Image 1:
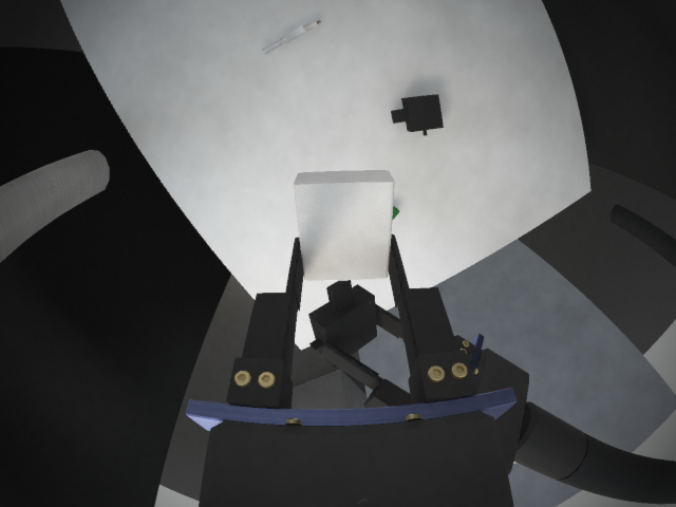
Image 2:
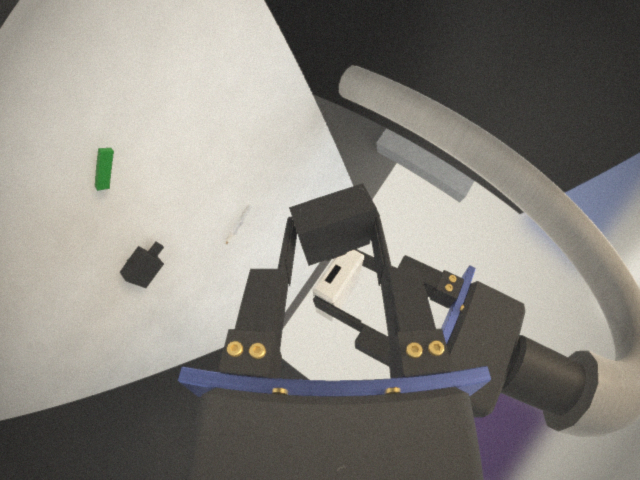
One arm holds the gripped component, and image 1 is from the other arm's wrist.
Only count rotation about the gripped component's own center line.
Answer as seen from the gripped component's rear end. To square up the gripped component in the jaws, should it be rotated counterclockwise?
No
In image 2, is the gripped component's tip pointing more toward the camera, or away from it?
Away
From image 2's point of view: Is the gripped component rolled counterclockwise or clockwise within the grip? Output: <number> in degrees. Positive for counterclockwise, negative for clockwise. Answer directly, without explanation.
20
